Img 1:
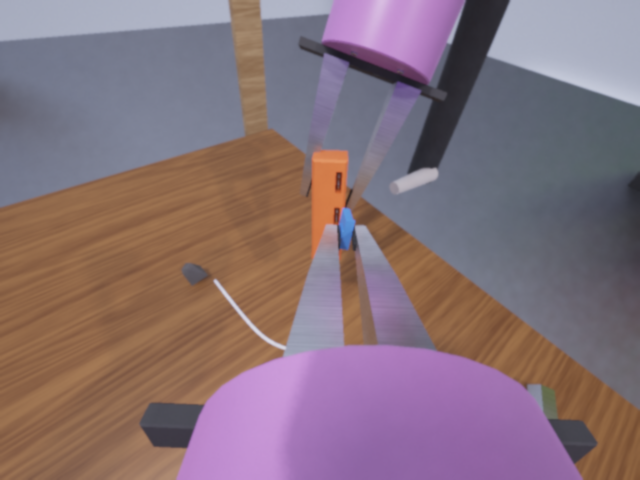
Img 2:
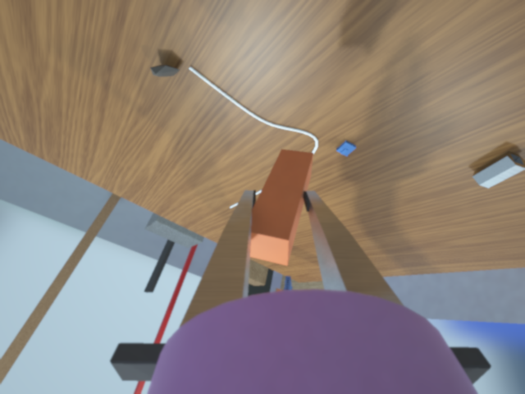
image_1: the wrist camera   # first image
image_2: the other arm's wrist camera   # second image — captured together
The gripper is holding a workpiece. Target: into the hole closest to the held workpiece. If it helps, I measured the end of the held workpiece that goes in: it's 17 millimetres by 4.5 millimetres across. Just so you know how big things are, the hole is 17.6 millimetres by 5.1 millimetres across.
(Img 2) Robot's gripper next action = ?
Tilt the workpiece's rear end 5 deg left and 4 deg farther from the camera, pivoting on its leading end. Twist it 8 deg counterclockwise, as seen from its rear end. Move the workpiece 3.6 mm left and 1.3 mm closer to the camera. Then push it straight in.
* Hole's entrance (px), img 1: (338, 182)
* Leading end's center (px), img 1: (343, 220)
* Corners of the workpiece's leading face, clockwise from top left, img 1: (342, 207), (349, 208), (344, 233), (337, 232)
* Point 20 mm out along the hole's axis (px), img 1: (338, 193)
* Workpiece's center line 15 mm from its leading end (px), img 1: (346, 232)
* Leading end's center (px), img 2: (287, 284)
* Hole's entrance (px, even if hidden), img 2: (284, 242)
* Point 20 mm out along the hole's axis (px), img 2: (283, 260)
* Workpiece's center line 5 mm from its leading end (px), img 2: (287, 288)
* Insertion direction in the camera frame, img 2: [-0.04, -0.75, -0.66]
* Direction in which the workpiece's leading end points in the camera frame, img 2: [-0.12, -0.79, -0.60]
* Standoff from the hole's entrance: 56.9 mm
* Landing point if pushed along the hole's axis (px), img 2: (289, 241)
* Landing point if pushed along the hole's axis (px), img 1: (342, 185)
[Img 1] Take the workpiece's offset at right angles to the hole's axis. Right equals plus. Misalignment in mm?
3.2 mm
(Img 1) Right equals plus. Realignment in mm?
-3.2 mm
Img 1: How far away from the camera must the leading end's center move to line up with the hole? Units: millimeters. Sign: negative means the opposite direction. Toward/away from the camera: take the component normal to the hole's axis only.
-2.2
